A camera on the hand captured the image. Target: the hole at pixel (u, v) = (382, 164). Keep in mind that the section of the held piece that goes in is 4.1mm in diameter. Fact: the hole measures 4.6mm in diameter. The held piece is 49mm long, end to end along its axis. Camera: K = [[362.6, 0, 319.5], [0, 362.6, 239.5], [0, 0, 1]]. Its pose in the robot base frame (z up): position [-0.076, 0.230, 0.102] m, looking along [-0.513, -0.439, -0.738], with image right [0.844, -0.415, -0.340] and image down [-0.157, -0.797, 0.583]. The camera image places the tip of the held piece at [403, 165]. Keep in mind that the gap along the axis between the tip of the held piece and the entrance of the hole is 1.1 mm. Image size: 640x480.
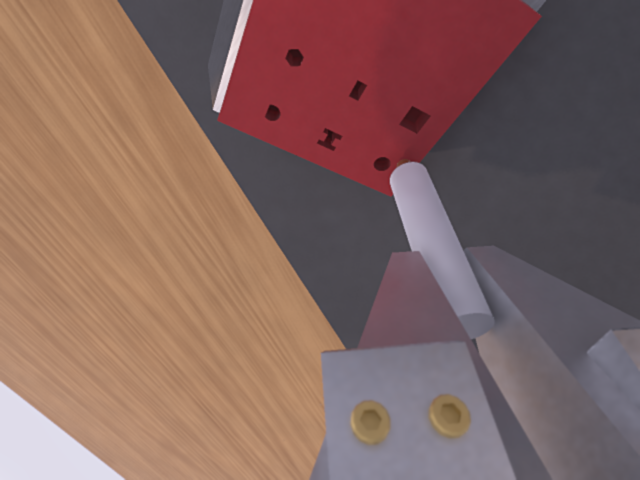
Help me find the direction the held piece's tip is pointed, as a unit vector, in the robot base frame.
[-0.29, 0.30, -0.91]
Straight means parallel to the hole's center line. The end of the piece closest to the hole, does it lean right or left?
It leans left.
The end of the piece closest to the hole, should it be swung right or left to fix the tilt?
It should be swung right.
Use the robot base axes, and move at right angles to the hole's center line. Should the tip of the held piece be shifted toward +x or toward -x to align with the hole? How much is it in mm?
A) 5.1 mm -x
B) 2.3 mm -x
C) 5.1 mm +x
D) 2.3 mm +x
A
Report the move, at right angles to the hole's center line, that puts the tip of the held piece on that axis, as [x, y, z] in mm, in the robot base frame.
[-5.1, 1.9, 1.5]
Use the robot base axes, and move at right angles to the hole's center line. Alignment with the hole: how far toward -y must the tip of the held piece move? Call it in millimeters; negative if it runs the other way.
-1.9
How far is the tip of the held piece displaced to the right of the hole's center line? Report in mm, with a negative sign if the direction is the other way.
5.6
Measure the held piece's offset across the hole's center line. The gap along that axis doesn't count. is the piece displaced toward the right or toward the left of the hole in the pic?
toward the right
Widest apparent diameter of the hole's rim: 17 px
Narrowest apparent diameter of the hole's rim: 14 px
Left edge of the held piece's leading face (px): [396, 167]
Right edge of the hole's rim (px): [390, 162]
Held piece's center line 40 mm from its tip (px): [449, 285]
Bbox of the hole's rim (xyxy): [373, 156, 390, 171]
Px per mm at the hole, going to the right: 3.7
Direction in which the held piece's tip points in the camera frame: [-0.06, -0.72, 0.69]
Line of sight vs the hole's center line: 35°
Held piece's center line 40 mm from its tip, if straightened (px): [424, 286]
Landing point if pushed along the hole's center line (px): [403, 162]
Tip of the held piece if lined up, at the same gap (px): [382, 166]
